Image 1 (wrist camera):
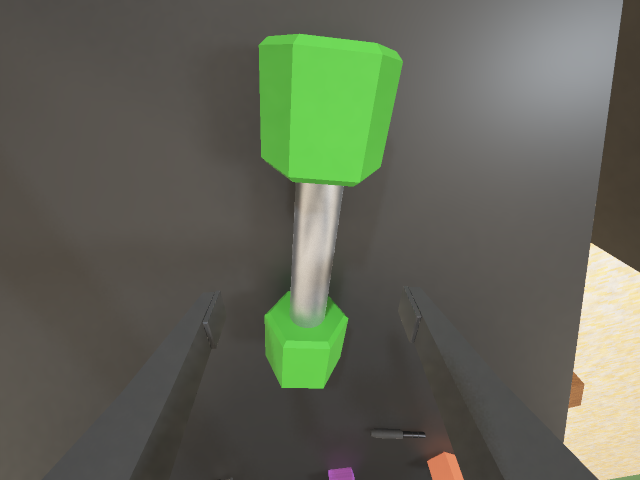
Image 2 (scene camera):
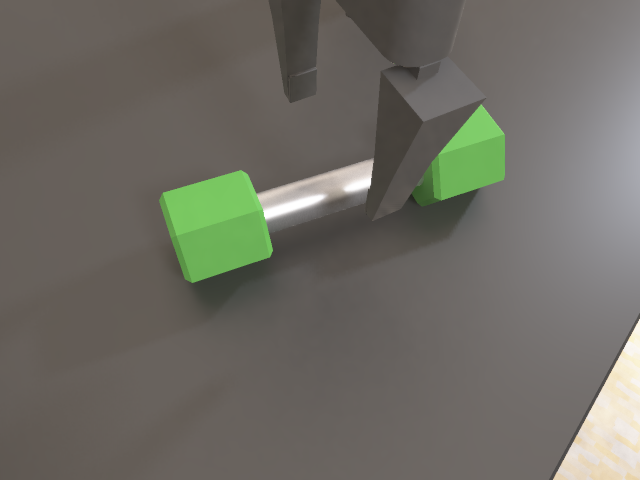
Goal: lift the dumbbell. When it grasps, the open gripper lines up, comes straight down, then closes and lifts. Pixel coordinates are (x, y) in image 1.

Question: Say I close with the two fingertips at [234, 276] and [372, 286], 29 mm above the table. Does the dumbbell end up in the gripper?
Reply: No
